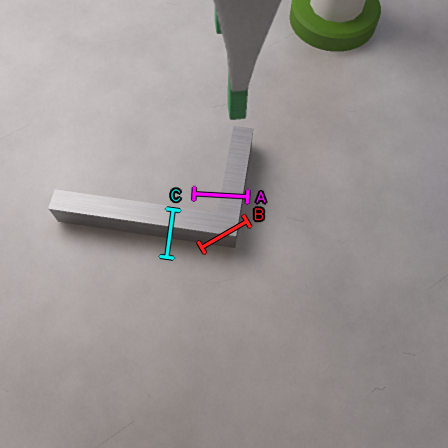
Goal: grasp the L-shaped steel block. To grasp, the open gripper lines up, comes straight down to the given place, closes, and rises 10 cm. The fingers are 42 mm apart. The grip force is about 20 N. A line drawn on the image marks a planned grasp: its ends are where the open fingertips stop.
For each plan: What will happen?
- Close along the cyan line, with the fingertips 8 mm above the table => It's held firmly, and lifts cleanly.
